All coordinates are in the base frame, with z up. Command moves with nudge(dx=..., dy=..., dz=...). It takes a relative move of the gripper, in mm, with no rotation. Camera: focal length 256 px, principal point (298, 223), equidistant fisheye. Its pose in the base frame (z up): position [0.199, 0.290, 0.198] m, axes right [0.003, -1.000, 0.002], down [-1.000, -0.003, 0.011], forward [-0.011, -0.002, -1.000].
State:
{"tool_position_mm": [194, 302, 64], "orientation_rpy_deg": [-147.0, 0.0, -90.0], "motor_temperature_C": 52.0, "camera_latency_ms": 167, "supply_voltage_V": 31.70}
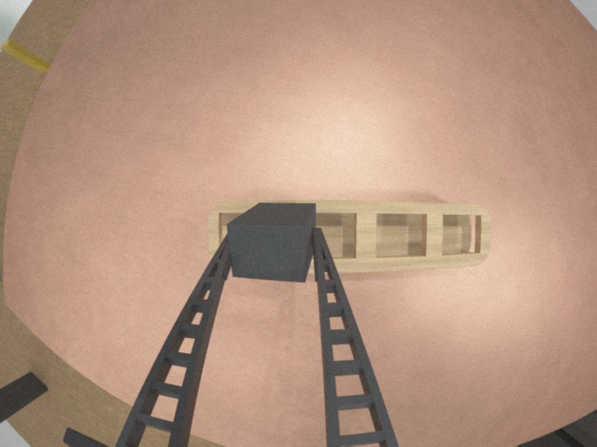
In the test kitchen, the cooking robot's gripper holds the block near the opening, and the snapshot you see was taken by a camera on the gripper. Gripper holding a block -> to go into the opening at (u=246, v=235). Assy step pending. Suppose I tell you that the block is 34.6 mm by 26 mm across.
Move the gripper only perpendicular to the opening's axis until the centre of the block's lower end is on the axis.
nudge(dx=-8, dy=27, dz=0)

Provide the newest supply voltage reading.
31.70 V
